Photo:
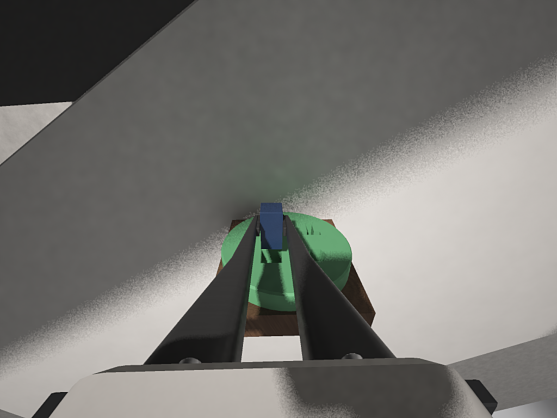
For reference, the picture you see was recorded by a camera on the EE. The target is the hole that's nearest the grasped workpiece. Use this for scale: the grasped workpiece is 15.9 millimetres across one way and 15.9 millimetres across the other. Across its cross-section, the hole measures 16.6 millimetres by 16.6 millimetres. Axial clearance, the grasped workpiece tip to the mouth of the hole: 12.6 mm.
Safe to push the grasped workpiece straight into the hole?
Yes. It's lined up and straight, so slide it straight in.

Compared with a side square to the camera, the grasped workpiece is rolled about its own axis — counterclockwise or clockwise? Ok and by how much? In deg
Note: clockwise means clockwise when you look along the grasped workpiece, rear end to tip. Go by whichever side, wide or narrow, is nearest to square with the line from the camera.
0°
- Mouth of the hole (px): (271,255)
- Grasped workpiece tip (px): (271,243)
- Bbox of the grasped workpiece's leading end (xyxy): [261, 237, 281, 249]
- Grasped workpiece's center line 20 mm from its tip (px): (271,221)
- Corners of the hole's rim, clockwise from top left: (261,249), (281,248), (282,262), (260,262)
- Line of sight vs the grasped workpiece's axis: 53°
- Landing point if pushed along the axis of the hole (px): (271,255)
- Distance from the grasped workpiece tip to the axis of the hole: 0.3 mm
